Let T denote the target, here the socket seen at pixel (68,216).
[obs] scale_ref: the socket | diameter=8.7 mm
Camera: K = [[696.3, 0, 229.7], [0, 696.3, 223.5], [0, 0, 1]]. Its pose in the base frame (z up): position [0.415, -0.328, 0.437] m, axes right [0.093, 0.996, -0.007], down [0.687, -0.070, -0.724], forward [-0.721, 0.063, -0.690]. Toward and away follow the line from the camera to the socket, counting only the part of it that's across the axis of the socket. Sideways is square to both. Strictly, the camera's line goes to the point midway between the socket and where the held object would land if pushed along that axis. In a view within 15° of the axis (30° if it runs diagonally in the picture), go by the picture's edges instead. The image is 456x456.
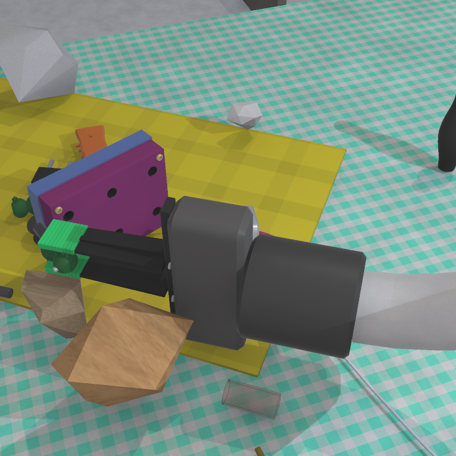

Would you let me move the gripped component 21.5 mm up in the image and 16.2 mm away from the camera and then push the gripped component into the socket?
Not yet. Tilt the gripped component's back end 6° up in the image and 5° towards the camera, pivoting on its tip. Then make that move, and push it straight in.

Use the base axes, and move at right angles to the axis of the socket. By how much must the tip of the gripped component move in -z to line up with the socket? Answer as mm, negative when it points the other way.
6.6

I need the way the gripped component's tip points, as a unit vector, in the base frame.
[-0.83, -0.54, 0.11]

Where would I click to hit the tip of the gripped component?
(38, 226)

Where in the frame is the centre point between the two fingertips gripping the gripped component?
(49, 245)

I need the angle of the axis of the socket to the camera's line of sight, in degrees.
47°

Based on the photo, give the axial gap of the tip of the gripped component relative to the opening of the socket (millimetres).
1.7 mm

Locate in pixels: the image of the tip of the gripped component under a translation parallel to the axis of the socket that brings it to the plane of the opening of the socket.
(37, 225)

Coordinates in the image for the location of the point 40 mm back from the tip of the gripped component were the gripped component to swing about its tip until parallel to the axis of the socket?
(67, 255)

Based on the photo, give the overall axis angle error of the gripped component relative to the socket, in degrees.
7°

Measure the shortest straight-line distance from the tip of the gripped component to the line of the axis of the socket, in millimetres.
26.9 mm
